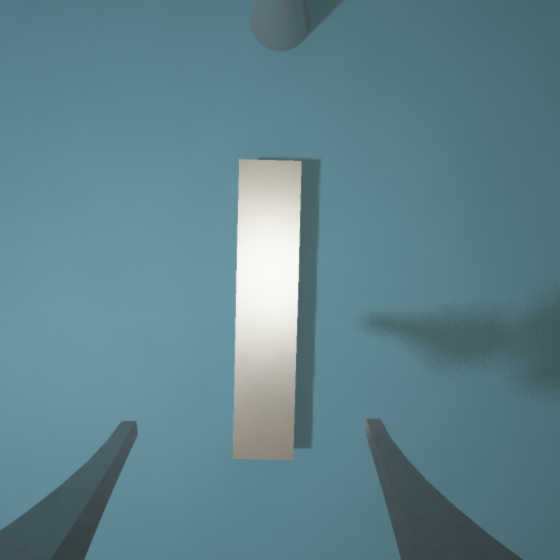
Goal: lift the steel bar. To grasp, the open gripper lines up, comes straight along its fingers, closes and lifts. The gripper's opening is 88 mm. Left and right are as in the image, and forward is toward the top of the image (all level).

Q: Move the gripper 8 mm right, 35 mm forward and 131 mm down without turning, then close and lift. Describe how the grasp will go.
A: It's held firmly, and lifts cleanly.
